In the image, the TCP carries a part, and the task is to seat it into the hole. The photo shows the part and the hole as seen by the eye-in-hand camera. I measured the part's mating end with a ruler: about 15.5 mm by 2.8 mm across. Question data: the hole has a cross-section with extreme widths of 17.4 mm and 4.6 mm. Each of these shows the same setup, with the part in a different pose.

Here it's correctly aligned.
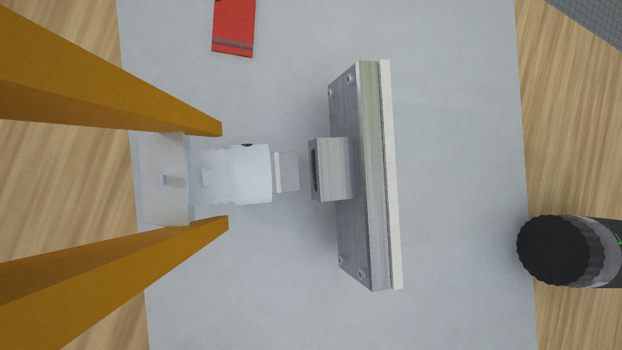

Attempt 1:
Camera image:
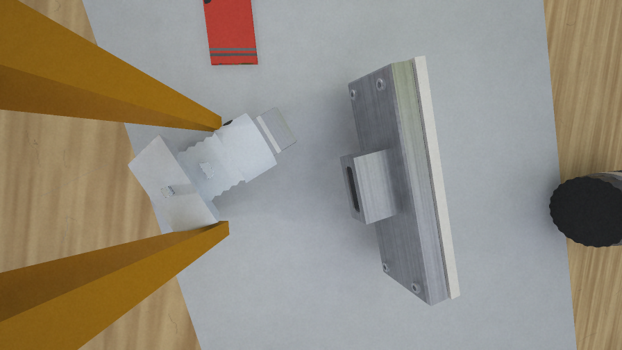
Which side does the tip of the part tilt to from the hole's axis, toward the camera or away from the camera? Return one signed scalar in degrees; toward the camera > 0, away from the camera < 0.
1

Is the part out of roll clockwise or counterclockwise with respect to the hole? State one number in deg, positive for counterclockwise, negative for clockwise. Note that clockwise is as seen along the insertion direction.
5

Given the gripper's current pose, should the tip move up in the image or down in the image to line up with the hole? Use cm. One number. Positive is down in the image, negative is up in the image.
3.02

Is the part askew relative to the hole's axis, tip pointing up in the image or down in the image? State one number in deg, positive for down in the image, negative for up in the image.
-17

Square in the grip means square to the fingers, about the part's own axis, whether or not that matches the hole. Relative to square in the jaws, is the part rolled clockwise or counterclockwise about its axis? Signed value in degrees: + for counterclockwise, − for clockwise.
0

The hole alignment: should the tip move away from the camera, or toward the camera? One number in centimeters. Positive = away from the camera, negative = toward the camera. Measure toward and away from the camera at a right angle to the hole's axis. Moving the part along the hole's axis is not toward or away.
-1.21

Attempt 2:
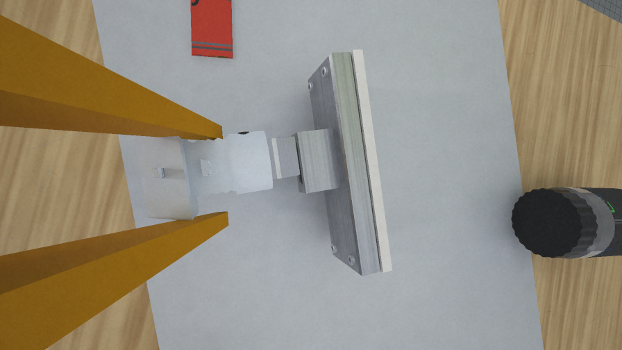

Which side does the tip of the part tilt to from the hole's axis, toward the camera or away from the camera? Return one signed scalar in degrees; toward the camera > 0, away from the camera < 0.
0

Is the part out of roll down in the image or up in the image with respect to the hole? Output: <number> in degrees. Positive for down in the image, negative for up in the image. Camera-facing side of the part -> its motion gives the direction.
0

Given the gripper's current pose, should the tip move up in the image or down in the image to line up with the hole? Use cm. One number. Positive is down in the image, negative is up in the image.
0.32

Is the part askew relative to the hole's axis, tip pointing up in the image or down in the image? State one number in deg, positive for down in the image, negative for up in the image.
0

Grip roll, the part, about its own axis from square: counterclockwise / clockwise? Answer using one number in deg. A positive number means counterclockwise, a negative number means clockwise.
0

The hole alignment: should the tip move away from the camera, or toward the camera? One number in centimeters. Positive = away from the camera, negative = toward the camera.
0.62

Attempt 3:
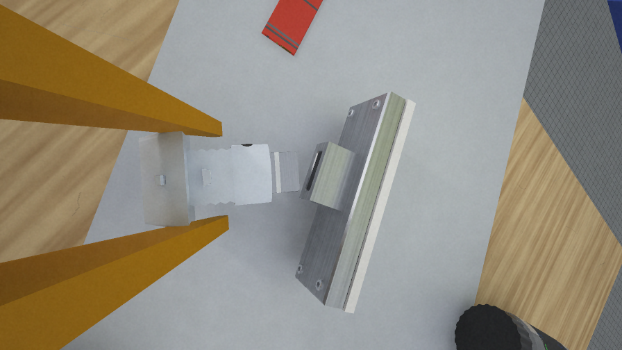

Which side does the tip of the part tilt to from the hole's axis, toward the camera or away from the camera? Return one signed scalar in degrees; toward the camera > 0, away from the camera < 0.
3

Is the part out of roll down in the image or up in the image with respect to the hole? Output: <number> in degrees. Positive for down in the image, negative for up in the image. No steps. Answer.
0

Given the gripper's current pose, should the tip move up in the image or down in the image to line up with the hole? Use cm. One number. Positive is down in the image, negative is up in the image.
-0.27

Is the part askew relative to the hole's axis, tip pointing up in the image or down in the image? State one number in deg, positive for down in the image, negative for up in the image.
-24

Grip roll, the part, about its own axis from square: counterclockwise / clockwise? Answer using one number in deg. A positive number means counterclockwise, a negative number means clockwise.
0

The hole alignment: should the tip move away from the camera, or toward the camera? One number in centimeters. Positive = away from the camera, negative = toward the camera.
0.21

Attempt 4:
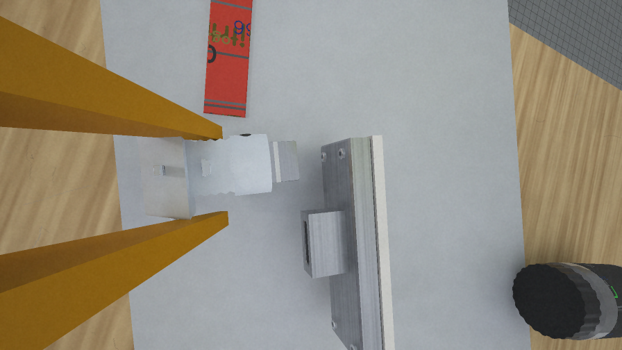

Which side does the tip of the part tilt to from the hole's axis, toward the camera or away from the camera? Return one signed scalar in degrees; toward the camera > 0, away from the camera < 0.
0

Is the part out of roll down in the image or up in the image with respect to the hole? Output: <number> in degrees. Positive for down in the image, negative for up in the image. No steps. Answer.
0

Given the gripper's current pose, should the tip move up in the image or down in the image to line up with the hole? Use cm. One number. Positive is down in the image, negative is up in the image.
3.30

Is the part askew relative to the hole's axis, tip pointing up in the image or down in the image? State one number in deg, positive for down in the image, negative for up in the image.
-2

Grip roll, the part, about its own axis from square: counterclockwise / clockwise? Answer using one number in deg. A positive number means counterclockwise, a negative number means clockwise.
0

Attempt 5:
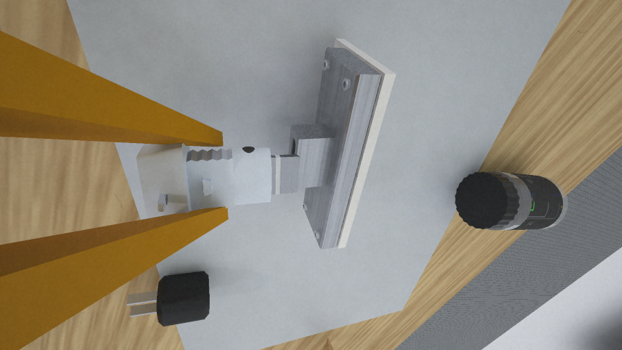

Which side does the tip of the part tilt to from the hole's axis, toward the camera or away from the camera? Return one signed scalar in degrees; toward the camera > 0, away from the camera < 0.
1

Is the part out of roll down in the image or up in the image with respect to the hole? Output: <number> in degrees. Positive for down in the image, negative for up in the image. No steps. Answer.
-13

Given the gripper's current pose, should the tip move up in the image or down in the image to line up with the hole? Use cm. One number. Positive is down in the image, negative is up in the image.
-0.66

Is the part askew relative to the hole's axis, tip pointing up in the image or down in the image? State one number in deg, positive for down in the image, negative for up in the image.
1

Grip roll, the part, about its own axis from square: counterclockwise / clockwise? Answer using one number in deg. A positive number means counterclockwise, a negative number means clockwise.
-24

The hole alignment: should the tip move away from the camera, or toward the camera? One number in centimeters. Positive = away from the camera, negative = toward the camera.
0.78

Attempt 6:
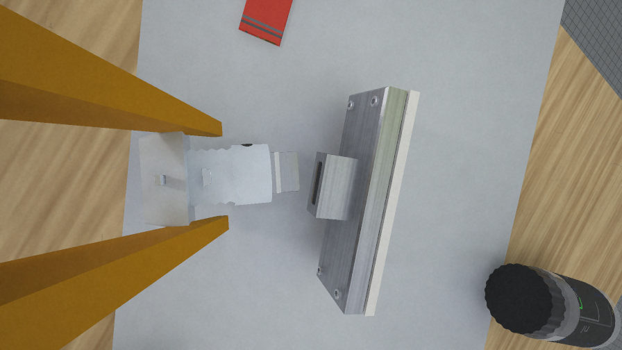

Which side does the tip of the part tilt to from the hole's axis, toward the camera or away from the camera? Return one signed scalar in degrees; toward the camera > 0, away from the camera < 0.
2

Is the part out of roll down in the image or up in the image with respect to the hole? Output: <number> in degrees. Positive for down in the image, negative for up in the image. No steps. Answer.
-9

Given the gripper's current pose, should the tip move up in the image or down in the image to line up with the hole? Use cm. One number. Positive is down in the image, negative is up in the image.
0.38

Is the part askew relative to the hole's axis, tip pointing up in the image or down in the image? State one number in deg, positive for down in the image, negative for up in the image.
-11

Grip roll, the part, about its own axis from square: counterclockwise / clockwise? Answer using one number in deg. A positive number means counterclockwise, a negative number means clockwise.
0

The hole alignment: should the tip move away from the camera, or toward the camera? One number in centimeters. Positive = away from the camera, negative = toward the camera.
-0.28

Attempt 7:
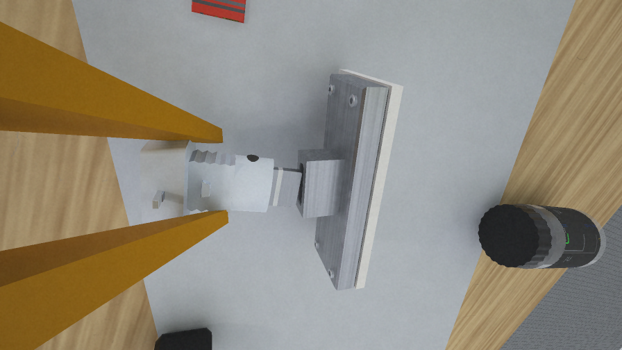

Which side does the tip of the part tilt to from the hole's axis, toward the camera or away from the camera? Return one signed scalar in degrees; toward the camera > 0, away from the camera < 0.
1

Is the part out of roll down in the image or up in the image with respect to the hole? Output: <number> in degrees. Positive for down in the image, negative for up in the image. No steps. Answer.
1

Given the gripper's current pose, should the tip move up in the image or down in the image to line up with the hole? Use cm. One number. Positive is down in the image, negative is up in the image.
-0.16

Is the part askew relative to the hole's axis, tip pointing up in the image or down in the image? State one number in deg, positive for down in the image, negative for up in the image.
9

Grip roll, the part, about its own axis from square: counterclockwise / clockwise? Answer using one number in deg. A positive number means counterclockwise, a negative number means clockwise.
-26

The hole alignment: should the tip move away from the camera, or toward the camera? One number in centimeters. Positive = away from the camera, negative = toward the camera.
0.04
